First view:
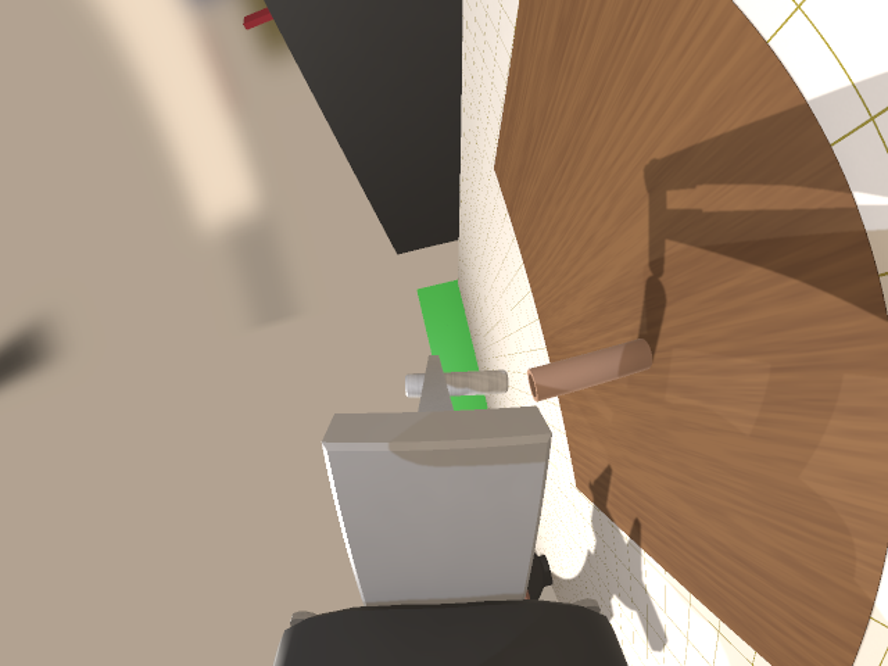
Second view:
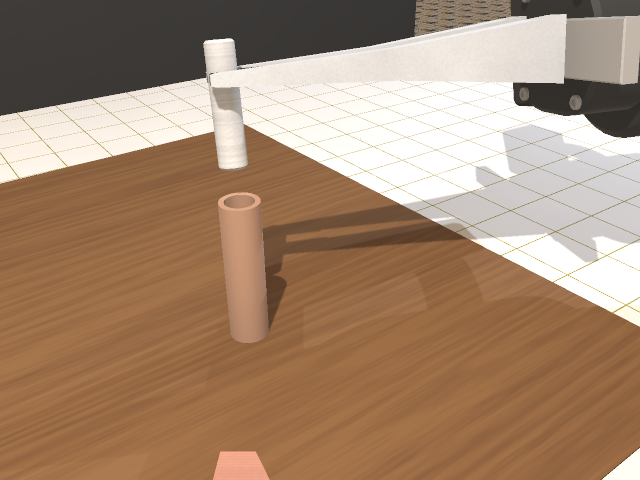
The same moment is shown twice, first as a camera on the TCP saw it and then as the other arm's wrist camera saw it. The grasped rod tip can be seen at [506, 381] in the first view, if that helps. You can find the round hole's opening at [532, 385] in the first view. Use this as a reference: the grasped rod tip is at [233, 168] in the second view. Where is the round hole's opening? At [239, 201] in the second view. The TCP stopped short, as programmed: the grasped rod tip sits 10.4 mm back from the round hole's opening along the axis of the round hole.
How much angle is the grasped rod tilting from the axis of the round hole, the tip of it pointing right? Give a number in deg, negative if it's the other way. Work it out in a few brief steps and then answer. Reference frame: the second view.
Tip at [233, 168]
30 mm back along its center line: [222, 76]
If it were straight, that would be at [226, 79]
The difference has a component of 3.4 px left
At about 3.18 px/mm, that's 3.4 / 3.18 = 1.1 mm
Its back end leans asin(1.1 / 30) = 2° that way, so its tip points right
So: 2
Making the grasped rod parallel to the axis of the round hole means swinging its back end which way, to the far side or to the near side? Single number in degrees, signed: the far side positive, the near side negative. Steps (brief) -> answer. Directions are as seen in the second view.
Tip at [233, 168]
30 mm back along its center line: [222, 76]
If it were straight, that would be at [226, 79]
The difference has a component of 5.1 px to the far side
At about 0.86 px/mm, that's 5.1 / 0.86 = 5.9 mm
Its back end leans asin(5.9 / 30) = 11° that way, so its tip points to the near side
So: -11
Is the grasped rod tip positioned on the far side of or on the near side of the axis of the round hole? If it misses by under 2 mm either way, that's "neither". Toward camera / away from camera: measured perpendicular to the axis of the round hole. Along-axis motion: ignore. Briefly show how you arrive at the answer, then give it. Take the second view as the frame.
The second view: tip at [233, 168], round hole at [239, 201]
The first view: tip at [506, 381], round hole at [532, 385]
Let g be the gap along the axis, d the offset away from the second view's camera, and s the offset to the right in the second view
s ≈ -0.9 mm
In the second view it looks 11.3 mm out along the axis: 0.9 g + 0.43 d = 11.3
In the first view it looks -4.2 mm across the axis (down is positive): -0.84 d + 0.54 s = -4.2
Solving: g = 10.4 mm, d = 4.4 mm
So: far side
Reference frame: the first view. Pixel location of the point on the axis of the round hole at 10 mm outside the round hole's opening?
[509, 391]
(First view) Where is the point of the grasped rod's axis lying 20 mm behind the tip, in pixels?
[458, 383]
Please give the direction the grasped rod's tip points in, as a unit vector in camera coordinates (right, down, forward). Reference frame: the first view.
[1.00, -0.04, 0.03]
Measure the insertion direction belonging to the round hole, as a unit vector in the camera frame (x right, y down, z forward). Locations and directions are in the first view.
[0.97, -0.23, -0.01]
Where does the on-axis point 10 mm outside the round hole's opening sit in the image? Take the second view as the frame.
[237, 174]
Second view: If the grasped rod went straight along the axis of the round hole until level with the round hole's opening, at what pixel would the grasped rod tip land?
[236, 196]
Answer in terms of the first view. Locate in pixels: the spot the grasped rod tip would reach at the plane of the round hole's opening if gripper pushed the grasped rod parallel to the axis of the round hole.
[530, 375]
